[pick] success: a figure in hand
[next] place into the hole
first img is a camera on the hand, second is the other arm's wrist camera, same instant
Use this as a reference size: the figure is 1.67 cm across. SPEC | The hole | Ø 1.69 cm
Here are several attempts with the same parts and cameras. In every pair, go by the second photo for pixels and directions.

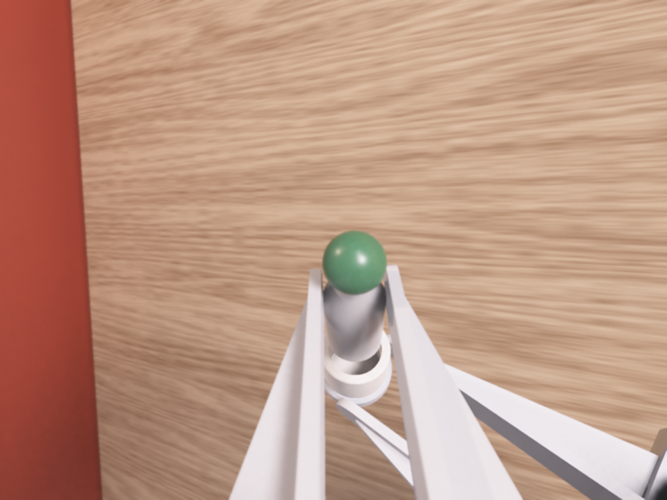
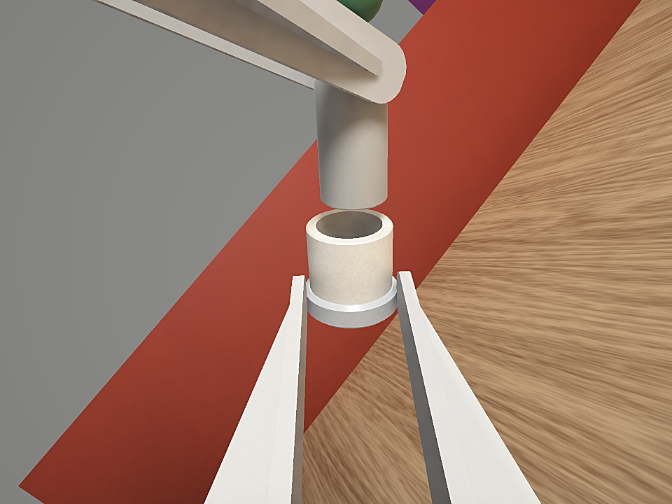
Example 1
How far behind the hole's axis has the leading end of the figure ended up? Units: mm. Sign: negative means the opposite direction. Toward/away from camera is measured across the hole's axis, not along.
+1.3
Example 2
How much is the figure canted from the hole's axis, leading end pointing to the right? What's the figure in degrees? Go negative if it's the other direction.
0.0
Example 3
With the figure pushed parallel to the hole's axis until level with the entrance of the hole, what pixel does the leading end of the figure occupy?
[354, 222]

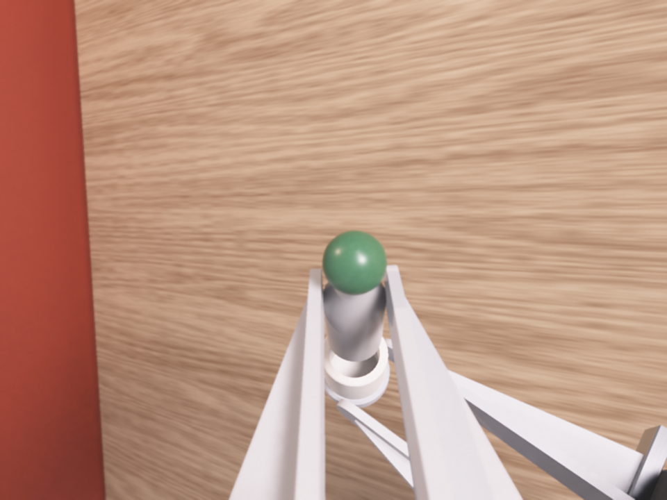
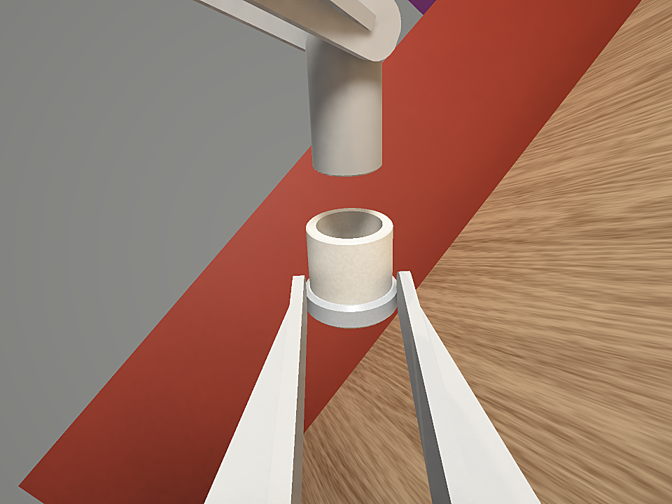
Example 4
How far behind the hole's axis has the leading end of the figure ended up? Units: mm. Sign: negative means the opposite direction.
0.0
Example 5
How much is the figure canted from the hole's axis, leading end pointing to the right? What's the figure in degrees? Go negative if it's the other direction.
0.0
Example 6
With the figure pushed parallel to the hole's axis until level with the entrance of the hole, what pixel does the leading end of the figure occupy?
[349, 224]

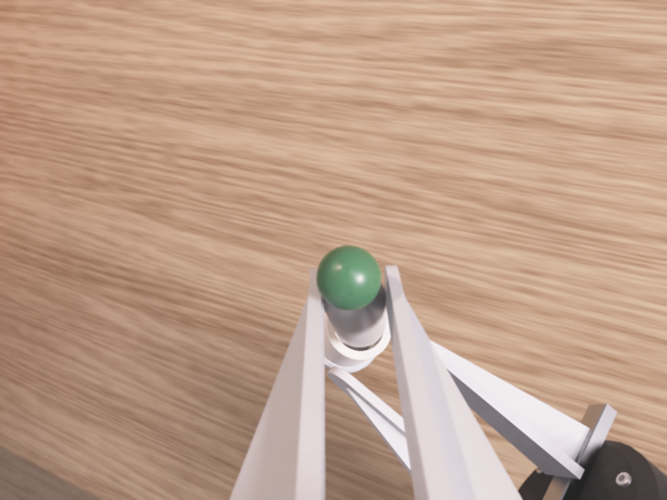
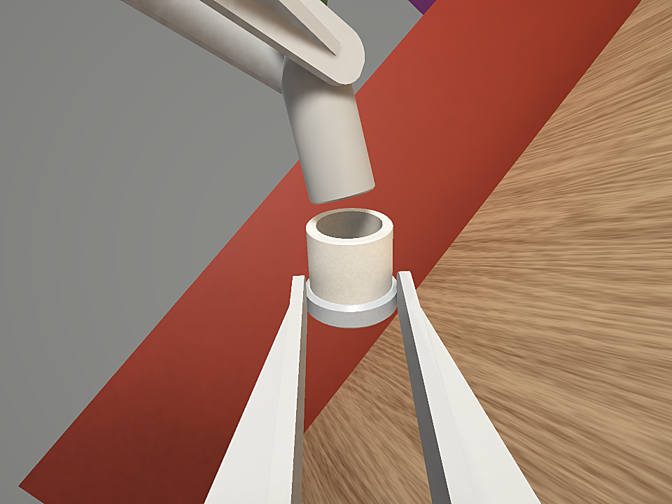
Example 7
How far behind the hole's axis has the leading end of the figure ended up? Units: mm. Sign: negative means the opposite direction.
+1.3
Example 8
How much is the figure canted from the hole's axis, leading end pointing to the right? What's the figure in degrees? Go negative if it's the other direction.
+11.7
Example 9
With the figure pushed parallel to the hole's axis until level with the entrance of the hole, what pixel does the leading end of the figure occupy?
[343, 222]
